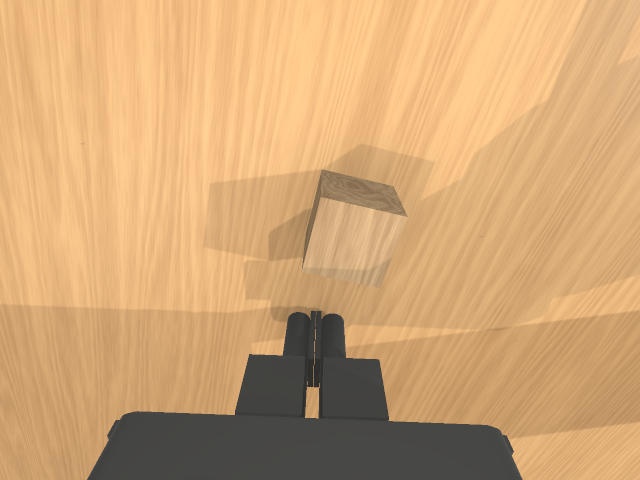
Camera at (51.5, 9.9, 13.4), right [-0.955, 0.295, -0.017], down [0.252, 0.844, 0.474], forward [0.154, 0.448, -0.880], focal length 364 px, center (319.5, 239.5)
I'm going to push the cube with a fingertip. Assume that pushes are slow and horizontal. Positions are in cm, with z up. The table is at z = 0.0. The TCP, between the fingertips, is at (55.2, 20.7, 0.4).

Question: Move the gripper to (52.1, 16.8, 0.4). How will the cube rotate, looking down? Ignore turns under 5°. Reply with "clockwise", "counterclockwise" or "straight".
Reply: counterclockwise
